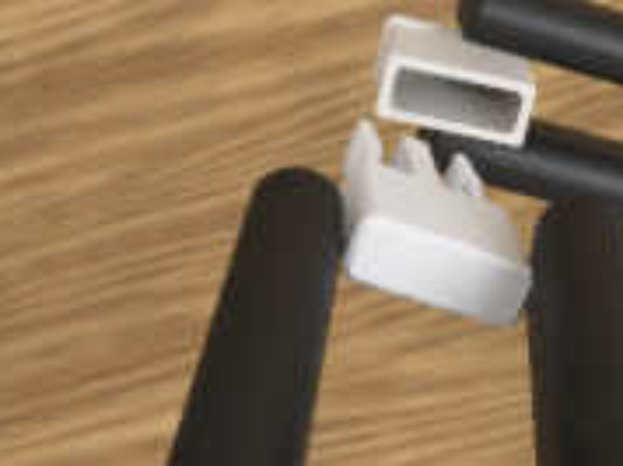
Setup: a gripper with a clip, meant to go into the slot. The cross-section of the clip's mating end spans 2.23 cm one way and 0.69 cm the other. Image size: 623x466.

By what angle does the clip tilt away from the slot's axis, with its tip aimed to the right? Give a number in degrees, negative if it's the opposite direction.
-7

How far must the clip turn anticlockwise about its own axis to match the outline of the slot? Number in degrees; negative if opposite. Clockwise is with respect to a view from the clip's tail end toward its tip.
10

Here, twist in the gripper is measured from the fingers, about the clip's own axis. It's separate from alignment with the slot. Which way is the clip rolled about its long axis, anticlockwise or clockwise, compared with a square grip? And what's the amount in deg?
clockwise, 17°

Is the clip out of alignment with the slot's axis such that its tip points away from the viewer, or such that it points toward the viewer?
toward

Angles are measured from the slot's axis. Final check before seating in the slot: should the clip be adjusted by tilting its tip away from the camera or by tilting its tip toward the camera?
It should be adjusted by tilting its tip 2° away from the camera.

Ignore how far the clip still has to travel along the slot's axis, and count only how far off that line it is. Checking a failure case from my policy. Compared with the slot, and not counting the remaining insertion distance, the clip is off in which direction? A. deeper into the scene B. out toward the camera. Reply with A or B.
A
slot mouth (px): (456, 100)
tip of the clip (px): (406, 155)
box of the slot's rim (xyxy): [386, 64, 524, 135]
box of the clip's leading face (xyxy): [344, 118, 467, 191]
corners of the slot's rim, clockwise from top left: (397, 64), (524, 93), (513, 135), (386, 108)
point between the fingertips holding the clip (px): (436, 243)
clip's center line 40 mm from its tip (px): (438, 262)
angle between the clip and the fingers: 14°
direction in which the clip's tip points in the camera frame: [-0.18, -0.24, 0.95]
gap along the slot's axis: 11.1 mm
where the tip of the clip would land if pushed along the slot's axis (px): (407, 134)
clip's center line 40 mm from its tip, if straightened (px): (403, 255)
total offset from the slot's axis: 10.9 mm
